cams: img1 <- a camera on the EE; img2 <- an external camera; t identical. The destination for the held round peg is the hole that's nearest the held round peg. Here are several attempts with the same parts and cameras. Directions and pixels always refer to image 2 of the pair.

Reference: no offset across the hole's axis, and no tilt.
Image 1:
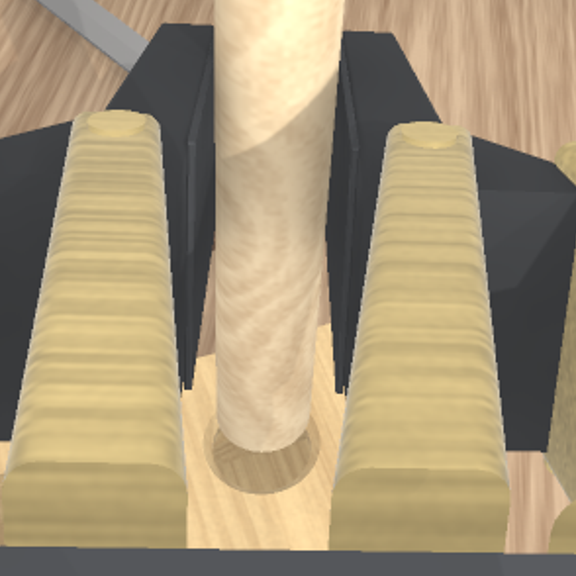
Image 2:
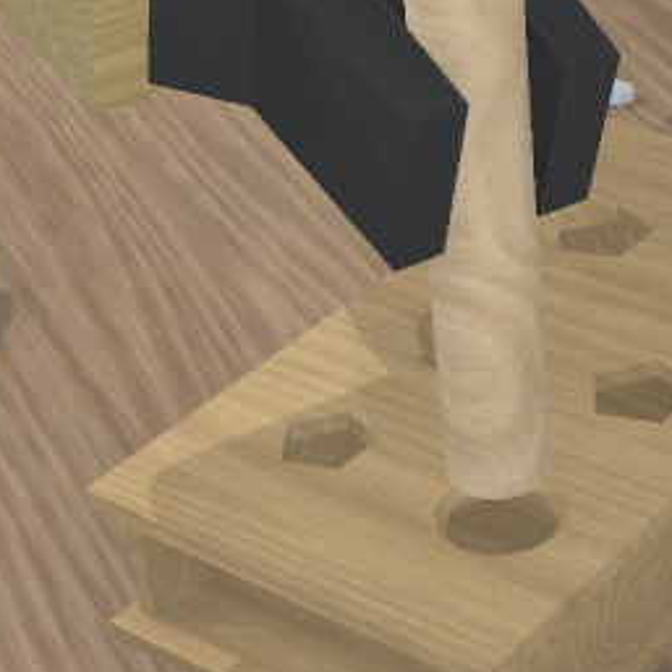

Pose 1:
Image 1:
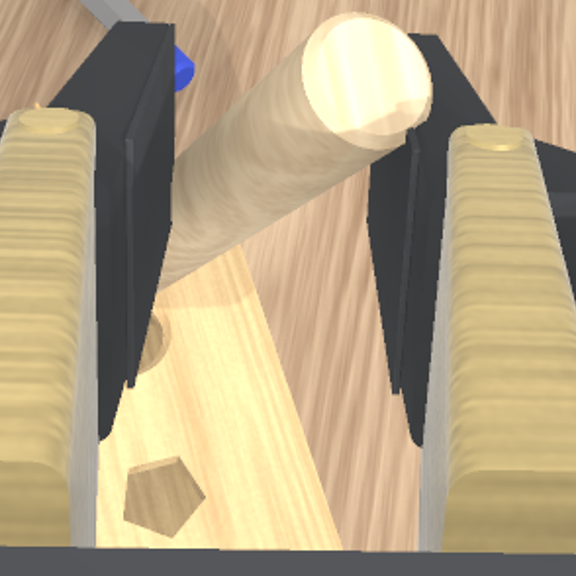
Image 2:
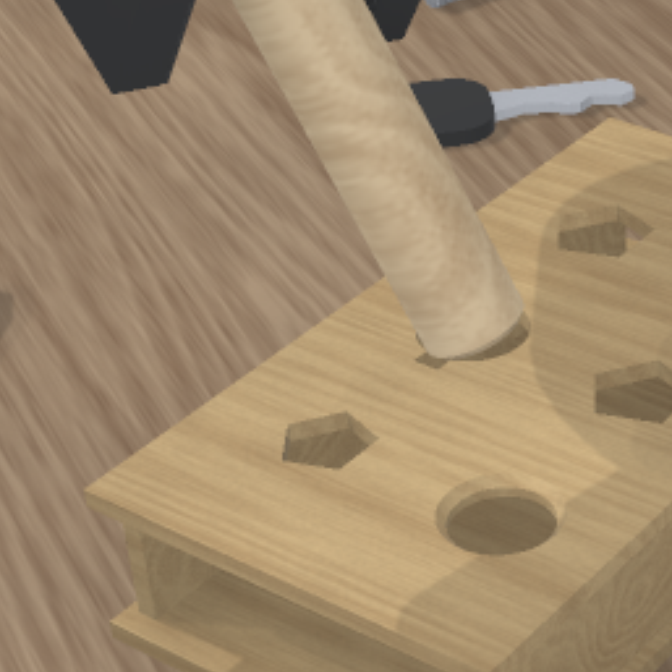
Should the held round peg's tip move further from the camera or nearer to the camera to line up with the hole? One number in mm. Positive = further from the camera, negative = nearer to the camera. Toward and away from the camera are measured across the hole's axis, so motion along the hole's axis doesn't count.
-1.9

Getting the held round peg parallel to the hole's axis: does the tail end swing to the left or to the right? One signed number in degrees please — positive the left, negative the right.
-22

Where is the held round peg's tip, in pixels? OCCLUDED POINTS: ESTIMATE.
(478, 333)

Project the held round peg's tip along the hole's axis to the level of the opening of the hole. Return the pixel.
(491, 504)

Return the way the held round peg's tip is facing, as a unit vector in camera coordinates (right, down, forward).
[0.40, 0.82, 0.42]

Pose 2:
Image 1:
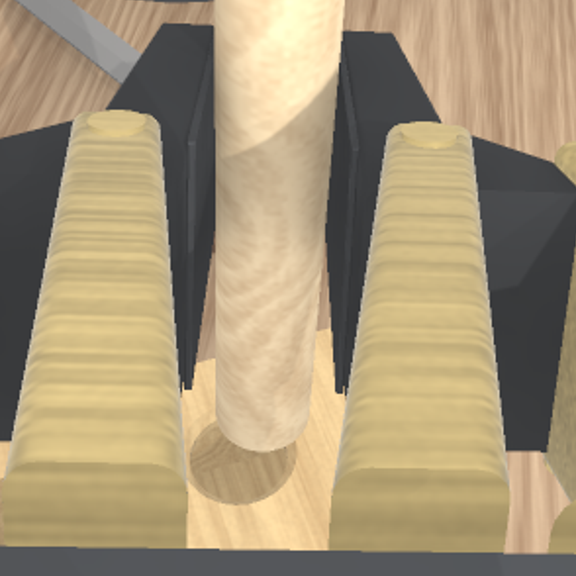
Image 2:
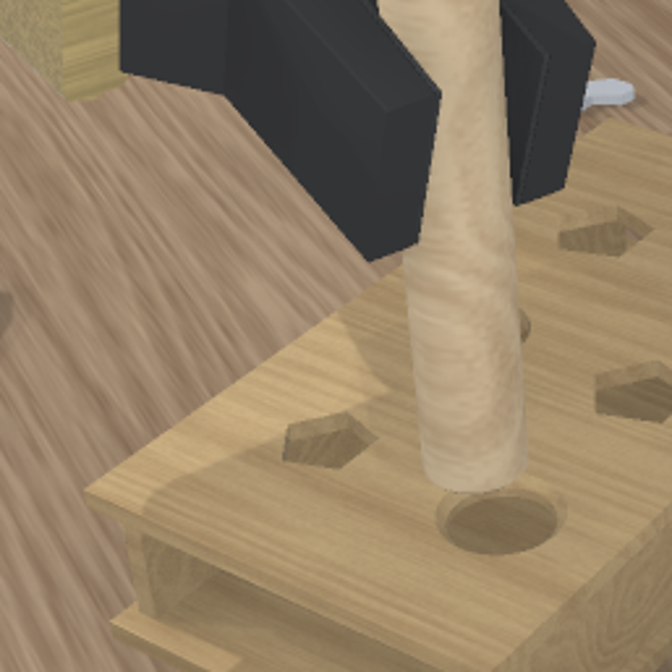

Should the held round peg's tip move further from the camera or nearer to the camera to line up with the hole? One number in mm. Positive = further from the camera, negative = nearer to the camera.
1.7

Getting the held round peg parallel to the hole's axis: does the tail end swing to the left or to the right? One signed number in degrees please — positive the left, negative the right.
0

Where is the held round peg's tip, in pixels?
(476, 467)

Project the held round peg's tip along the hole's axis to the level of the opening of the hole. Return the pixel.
(480, 523)

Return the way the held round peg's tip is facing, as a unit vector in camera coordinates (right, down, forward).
[0.01, 0.83, 0.55]
